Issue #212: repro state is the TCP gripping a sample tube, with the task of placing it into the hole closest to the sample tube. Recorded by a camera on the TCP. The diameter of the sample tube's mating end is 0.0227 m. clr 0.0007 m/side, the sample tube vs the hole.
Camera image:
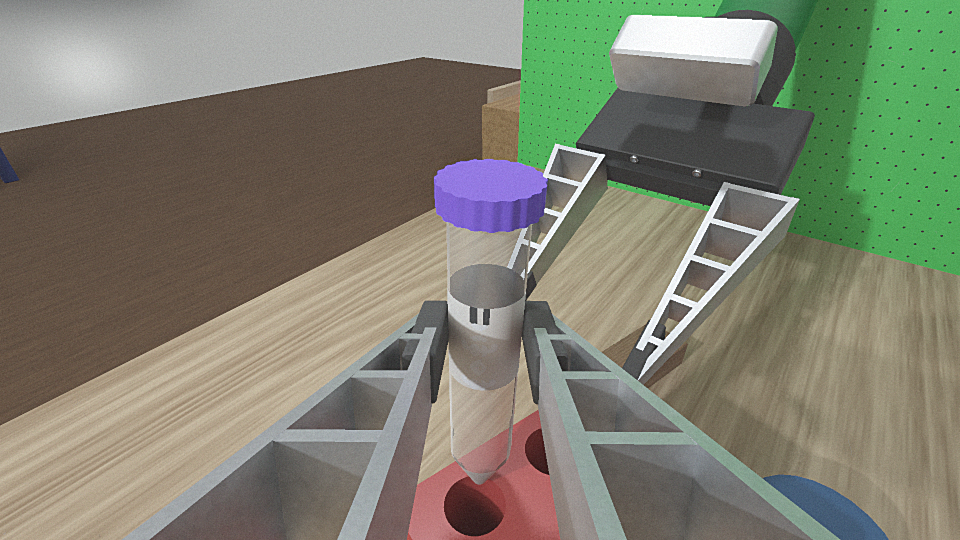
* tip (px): (479, 477)
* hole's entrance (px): (474, 504)
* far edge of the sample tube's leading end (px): (479, 471)
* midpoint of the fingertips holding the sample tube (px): (485, 320)
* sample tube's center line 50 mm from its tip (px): (482, 391)
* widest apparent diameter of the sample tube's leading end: 14 px
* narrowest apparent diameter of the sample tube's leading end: 13 px
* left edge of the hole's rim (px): (443, 505)
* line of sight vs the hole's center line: 29.9°
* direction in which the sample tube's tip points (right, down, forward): [-0.02, 0.84, 0.54]
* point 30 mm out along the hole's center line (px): (473, 456)
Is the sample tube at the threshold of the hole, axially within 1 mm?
no
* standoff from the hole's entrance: 3 mm
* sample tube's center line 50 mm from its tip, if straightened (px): (478, 391)
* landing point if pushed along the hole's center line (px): (479, 482)
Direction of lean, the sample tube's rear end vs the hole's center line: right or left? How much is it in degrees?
right, 1.7°
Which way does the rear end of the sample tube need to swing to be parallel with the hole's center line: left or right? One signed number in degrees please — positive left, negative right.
1.7
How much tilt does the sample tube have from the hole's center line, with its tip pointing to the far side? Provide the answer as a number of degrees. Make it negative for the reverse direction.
-0.1
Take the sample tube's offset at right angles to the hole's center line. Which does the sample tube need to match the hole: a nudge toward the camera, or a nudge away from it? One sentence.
It needs a nudge toward the camera.
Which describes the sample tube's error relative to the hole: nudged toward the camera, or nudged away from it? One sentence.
It's nudged away from the camera.
